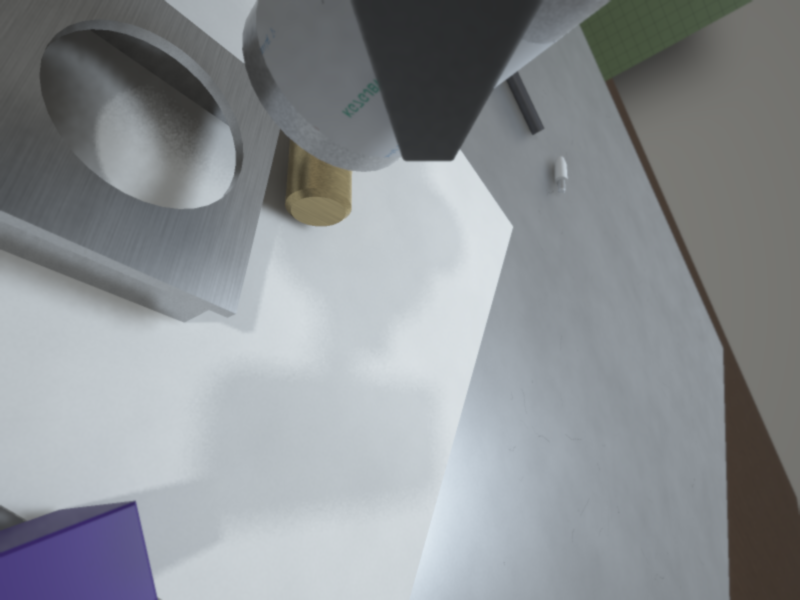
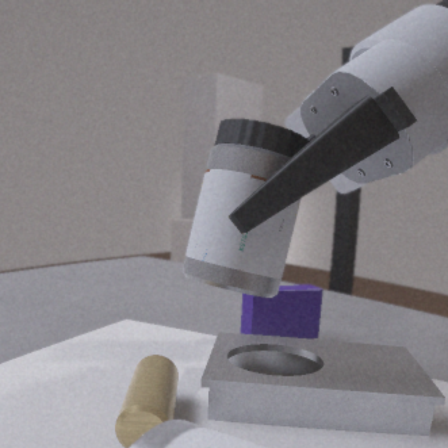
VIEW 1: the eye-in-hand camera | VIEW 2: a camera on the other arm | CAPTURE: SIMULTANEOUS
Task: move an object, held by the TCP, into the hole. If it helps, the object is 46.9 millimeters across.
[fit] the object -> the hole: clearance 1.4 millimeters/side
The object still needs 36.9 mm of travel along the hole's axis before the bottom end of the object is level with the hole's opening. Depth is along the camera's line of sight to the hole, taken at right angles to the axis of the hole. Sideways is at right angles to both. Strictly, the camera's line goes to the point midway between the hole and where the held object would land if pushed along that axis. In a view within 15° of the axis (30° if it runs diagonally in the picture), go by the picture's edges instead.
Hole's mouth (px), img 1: [155, 115]
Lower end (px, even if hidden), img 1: [333, 85]
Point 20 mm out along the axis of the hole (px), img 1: [196, 71]
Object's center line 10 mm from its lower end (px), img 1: [355, 60]
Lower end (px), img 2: [229, 286]
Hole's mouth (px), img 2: [275, 358]
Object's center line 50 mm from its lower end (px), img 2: [253, 185]
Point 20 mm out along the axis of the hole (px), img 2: [278, 320]
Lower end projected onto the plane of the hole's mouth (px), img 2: [225, 358]
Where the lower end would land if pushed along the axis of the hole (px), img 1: [246, 153]
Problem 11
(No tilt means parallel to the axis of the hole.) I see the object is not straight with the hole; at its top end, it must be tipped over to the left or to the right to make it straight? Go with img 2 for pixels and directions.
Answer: It must be tipped to the left.
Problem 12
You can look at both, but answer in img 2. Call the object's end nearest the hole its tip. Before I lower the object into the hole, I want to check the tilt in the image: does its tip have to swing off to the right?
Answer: Yes
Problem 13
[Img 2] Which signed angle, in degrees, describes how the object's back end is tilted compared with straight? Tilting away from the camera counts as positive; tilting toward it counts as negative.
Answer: +6.3°
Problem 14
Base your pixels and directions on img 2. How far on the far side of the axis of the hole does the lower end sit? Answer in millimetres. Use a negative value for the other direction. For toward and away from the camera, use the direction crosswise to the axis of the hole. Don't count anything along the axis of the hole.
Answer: -6
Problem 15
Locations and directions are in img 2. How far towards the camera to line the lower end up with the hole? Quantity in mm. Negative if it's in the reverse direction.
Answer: -6
